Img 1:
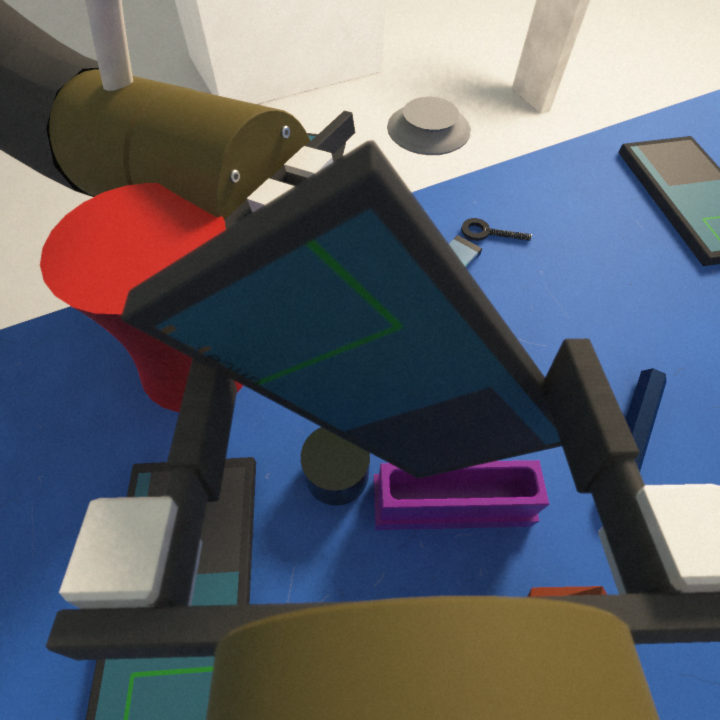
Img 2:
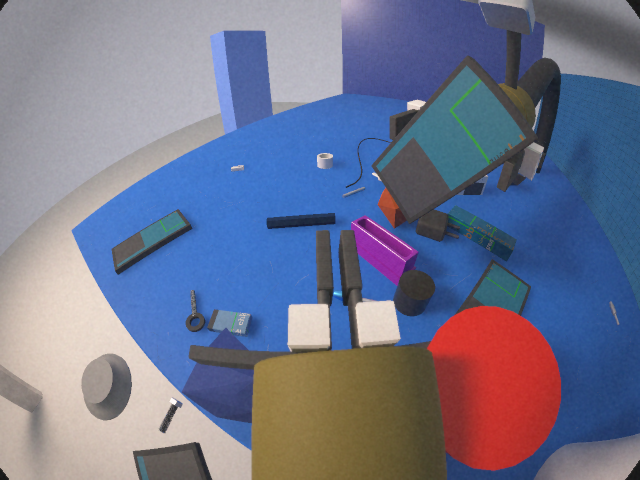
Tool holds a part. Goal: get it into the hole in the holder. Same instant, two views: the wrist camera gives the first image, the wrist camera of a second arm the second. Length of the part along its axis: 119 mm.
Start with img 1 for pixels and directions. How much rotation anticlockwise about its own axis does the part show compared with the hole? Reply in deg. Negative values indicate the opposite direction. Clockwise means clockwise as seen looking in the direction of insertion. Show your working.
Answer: Across its lower end, its midline runs from (416, 468) to (577, 430)
Matched to the hole, that would run from (416, 468) to (577, 430)
So it's rolled about 0°
So: 0

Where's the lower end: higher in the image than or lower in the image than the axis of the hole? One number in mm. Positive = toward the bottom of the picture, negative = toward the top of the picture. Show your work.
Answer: Lower end at (490, 451), hole at (463, 483)
Gap along the axis ≈ 45.0 mm
Pushed straight in, it lands at (464, 490)
Its miss has a component of 6.8 px toward the bottom of the picture
Scale that way ≈ 2.36 px/mm
Offset = 6.8 / 2.36 = 2.9 mm
So: 2.9

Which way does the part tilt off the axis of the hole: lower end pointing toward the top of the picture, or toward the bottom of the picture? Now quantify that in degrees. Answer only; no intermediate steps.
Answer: 0°

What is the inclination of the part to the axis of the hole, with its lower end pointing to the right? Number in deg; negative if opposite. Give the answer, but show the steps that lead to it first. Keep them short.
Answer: Lower end at (490, 451)
50 mm back along its center line: (422, 396)
If it were straight, that would be at (538, 379)
The difference has a component of 109.3 px to the left
At about 3.83 px/mm, that's 109.3 / 3.83 = 28.5 mm
Its upper end leans asin(28.5 / 50) = 35° that way, so its lower end points to the right
So: 35
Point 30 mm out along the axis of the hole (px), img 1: (479, 458)
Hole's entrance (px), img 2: (383, 235)
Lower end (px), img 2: (392, 192)
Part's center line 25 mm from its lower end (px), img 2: (410, 177)
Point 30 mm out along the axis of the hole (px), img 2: (388, 209)
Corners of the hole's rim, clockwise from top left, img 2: (356, 222), (365, 217), (413, 251), (405, 257)
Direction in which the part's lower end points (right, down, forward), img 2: [-0.30, 0.32, 0.90]
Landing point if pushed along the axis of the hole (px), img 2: (385, 234)

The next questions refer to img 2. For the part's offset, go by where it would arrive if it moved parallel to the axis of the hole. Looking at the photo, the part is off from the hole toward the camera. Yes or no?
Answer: No

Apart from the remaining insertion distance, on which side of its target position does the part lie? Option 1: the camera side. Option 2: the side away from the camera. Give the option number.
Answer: 2
